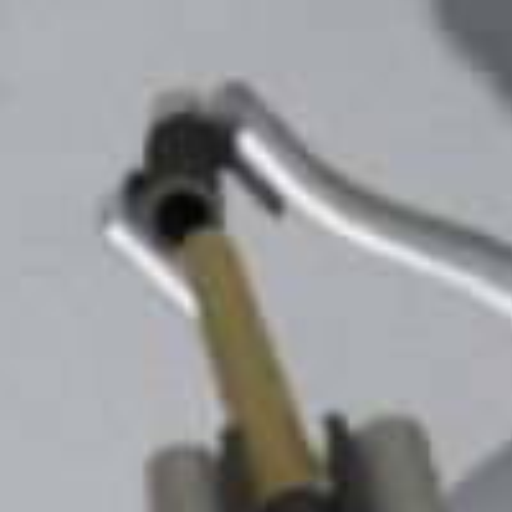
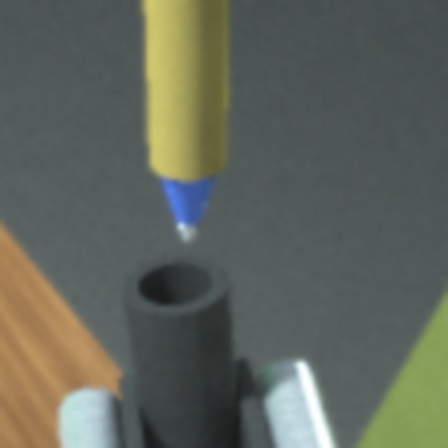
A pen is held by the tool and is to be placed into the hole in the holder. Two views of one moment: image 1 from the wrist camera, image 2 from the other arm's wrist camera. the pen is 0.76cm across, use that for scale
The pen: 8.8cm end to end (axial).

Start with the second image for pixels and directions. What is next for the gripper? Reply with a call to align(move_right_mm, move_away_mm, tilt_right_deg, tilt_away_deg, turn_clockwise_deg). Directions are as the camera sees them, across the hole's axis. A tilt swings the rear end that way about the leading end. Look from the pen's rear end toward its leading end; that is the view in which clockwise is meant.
align(-2.0, 1.3, -5, 3, 0)
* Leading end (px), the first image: [200, 232]
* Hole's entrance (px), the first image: [183, 218]
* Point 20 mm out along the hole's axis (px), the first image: [184, 272]
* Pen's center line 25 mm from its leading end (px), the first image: [224, 302]
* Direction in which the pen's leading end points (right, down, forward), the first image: [-0.16, -0.52, 0.84]
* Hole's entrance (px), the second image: [175, 284]
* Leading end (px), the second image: [188, 239]
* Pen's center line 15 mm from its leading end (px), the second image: [187, 107]
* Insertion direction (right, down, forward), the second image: [0.09, 0.73, 0.68]
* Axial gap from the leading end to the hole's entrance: 6.2 mm
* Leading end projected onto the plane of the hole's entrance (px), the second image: [193, 288]
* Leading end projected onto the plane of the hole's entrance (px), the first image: [200, 216]
